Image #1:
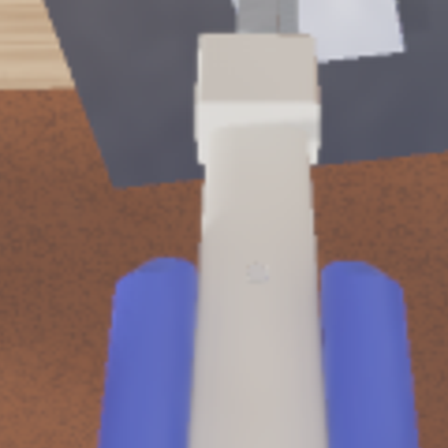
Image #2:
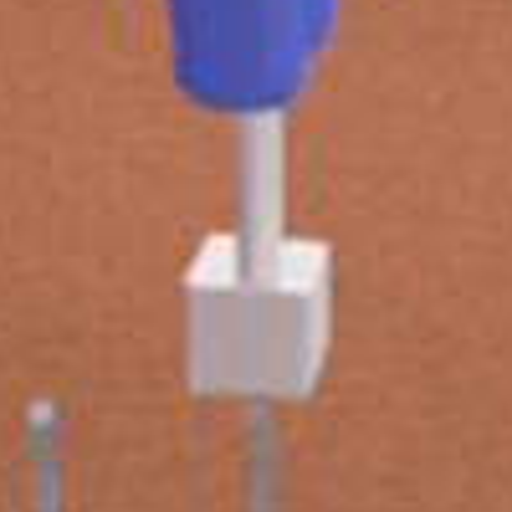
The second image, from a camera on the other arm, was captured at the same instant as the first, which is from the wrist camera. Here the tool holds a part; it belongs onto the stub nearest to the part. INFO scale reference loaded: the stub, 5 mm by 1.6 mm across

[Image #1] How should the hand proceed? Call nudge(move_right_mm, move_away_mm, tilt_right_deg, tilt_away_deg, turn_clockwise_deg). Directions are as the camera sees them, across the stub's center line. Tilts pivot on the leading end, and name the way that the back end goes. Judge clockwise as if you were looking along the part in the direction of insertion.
nudge(0.1, 0.0, 0, 0, -10)
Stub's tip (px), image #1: (258, 34)
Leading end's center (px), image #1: (257, 62)
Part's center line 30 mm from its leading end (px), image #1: (257, 334)
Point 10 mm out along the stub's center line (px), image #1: (258, 106)
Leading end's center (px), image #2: (258, 369)
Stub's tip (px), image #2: (257, 414)
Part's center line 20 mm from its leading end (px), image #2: (258, 137)
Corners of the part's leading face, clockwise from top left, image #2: (211, 337), (327, 347), (308, 401), (186, 392)
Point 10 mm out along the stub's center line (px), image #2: (257, 303)
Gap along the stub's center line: 0.41 cm
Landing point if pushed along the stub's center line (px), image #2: (258, 414)
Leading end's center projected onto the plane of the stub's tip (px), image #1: (257, 34)
